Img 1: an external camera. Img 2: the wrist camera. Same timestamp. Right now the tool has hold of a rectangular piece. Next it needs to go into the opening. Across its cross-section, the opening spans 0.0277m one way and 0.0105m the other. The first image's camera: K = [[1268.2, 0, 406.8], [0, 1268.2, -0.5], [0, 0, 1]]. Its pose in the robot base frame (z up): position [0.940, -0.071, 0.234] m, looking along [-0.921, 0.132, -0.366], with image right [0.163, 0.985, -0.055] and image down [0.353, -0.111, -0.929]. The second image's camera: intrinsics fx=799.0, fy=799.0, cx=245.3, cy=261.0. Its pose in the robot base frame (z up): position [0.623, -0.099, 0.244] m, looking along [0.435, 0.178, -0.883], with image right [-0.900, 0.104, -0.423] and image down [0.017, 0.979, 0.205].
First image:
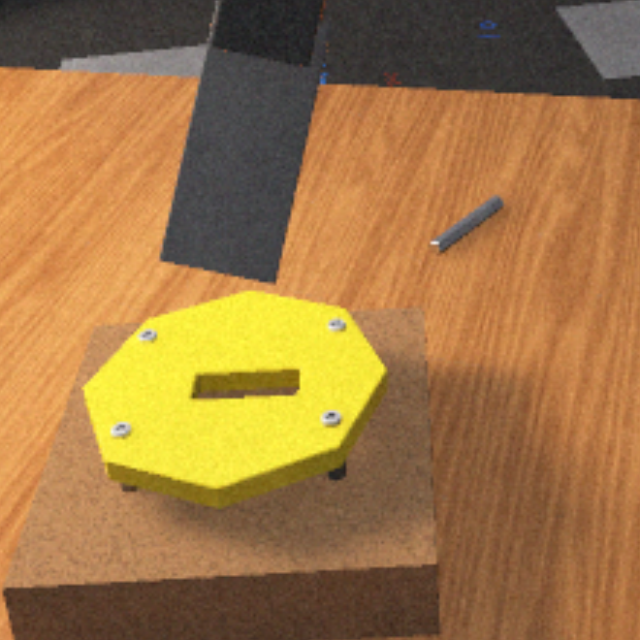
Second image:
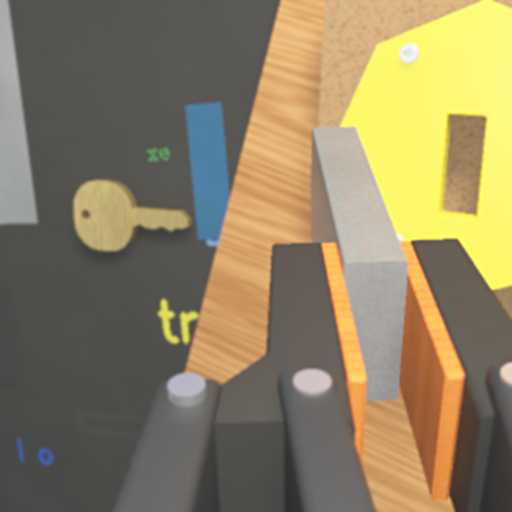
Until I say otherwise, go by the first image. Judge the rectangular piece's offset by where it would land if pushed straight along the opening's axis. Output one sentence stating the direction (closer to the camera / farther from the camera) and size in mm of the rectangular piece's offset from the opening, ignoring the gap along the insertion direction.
The rectangular piece is 20 mm closer to the camera.

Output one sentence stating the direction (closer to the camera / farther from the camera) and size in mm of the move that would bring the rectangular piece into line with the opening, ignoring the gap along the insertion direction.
Move it 20 mm farther from the camera.

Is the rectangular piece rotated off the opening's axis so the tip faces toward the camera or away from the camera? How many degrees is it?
Toward, 23°

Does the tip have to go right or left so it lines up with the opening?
Right

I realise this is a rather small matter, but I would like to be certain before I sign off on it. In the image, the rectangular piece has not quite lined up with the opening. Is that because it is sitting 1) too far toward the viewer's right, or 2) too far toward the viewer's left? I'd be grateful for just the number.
2

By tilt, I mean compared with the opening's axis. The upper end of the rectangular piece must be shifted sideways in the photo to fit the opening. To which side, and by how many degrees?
Left, 20°

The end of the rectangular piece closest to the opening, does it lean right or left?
It leans left.
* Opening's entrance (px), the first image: [246, 383]
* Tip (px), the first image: [218, 269]
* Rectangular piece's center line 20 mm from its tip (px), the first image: [237, 184]
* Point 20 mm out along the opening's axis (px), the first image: [238, 319]
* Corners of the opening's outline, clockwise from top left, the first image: [196, 373], [300, 367], [298, 393], [190, 399]
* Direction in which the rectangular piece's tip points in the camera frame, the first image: [-0.21, 0.98, -0.08]
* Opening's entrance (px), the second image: [461, 166]
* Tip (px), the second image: [332, 183]
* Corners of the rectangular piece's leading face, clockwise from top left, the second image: [311, 127], [356, 126], [352, 235], [310, 236]
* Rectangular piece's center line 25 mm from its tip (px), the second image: [345, 233]
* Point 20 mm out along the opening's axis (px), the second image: [447, 174]
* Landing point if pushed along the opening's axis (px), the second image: [388, 163]
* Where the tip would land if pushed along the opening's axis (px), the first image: [240, 436]

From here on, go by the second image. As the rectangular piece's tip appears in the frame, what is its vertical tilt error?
Tip tilted up

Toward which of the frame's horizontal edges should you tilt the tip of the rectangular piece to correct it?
Toward the bottom edge
